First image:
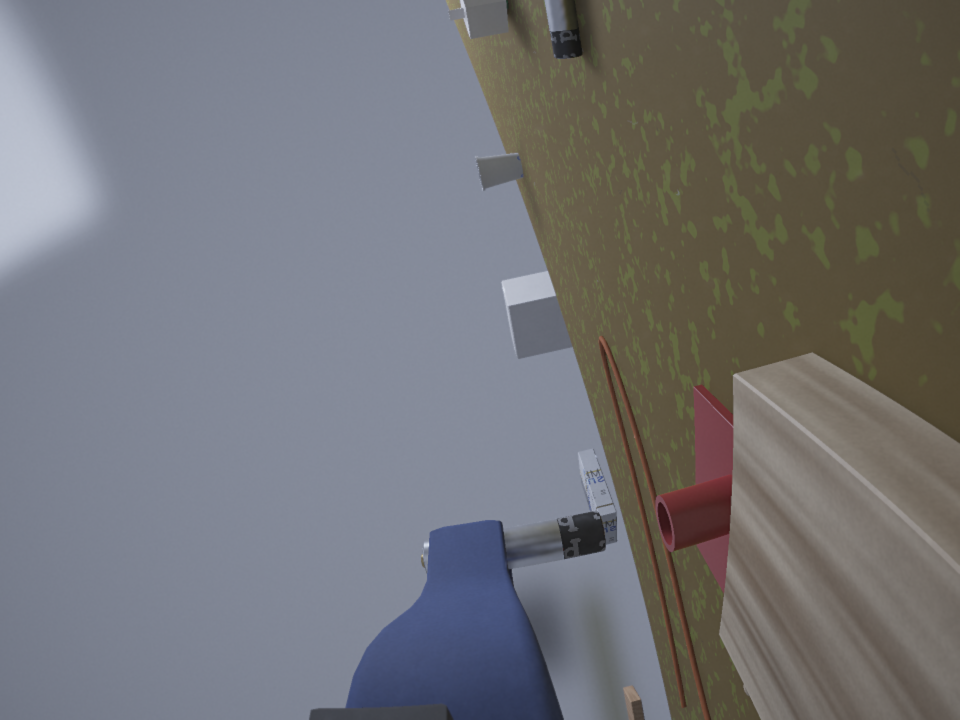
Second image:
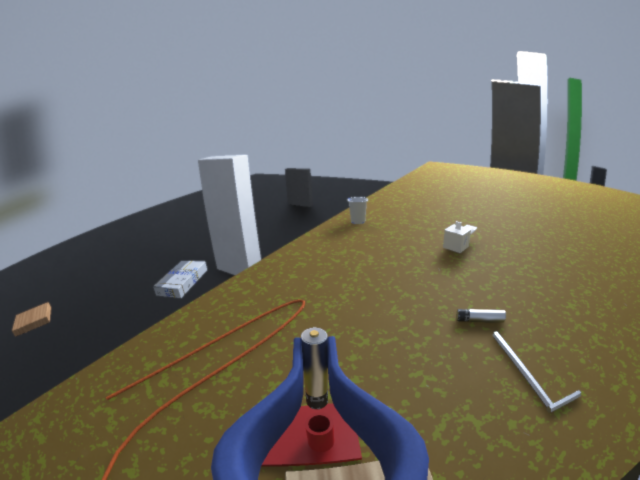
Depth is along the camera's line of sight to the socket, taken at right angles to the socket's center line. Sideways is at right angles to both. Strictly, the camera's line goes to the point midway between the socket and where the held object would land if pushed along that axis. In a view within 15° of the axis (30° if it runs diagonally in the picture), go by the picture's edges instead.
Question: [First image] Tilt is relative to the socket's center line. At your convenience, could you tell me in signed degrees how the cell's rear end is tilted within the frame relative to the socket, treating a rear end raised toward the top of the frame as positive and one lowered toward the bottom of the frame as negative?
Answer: +2°
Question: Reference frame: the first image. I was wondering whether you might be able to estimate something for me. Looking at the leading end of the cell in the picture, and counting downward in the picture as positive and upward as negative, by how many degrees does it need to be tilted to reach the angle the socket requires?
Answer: -2°
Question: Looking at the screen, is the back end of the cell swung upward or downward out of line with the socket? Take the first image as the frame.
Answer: upward
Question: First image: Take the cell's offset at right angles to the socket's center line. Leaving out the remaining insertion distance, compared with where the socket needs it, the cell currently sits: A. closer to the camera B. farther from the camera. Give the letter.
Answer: B
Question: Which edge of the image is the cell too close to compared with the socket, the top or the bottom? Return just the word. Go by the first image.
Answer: top
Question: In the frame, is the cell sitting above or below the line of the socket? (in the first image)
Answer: Above
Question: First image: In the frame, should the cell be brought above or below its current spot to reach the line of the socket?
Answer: Below
